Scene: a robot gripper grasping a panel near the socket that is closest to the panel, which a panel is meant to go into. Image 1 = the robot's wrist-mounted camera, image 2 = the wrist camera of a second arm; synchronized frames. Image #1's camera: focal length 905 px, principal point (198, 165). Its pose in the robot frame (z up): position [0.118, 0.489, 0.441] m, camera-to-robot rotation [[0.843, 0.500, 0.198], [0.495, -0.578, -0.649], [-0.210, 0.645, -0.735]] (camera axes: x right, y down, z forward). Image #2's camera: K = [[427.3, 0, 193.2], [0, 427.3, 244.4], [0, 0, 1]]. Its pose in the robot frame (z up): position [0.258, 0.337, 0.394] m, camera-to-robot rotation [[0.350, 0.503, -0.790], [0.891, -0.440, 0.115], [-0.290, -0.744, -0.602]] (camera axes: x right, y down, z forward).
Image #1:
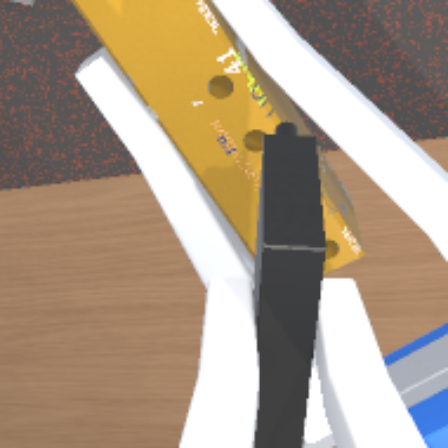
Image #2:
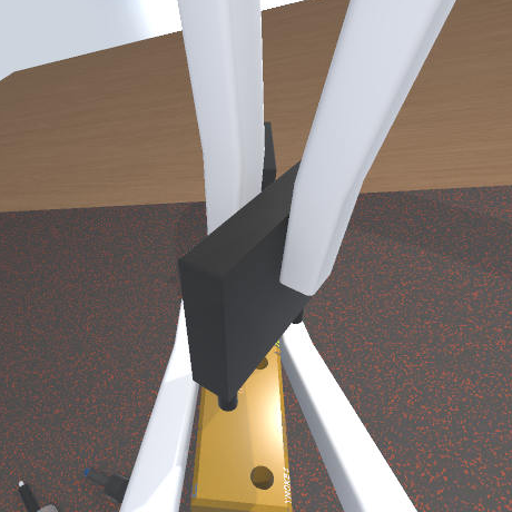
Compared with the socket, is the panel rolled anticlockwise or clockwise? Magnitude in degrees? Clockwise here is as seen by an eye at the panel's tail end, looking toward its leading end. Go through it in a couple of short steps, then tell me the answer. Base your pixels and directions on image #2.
Across its leading end, its midline runs from (256, 353) to (271, 361)
Matched to the socket, that would run from (255, 357) to (273, 357)
So it's rolled about 33° clockwise
=> 33° clockwise

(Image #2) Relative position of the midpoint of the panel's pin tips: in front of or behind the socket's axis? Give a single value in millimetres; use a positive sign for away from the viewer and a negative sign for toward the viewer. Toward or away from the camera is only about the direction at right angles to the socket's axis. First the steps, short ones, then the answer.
Image #2: leading end at (264, 357), socket at (260, 412)
Image #1: leading end at (280, 200), socket at (293, 197)
Let g be the gap along the axis, d the offset away from image #2's camera, and s the offset to the right in image #2
s ≈ -1.1 mm
In image #2 it looks 15.5 mm out along the axis: 0.54 g + 0.84 d + 0.01 s = 15.5
In image #1 it looks 0.5 mm out along the axis: 0.53 g - 0.83 d - 0.19 s = 0.5
Solving: g = 14.7 mm, d = 9.0 mm
=> +9.0

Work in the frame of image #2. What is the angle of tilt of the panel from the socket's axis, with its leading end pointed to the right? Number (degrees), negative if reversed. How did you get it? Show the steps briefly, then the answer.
Leading end at (264, 357)
50 mm back along its center line: (269, 216)
If it were straight, that would be at (283, 217)
The difference has a component of 14.4 px to the left
At about 4.44 px/mm, that's 14.4 / 4.44 = 3.2 mm
Its tail end leans asin(3.2 / 50) = 4° that way, so its leading end points to the right
=> +4

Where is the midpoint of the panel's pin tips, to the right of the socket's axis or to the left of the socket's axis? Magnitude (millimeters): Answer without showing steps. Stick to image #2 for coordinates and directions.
1.1 mm left
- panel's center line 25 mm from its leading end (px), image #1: (281, 266)
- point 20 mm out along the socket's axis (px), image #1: (300, 241)
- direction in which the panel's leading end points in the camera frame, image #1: [0.06, -0.52, 0.85]
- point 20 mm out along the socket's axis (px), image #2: (266, 371)
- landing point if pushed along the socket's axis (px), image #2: (260, 387)
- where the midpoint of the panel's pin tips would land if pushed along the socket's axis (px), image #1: (276, 170)
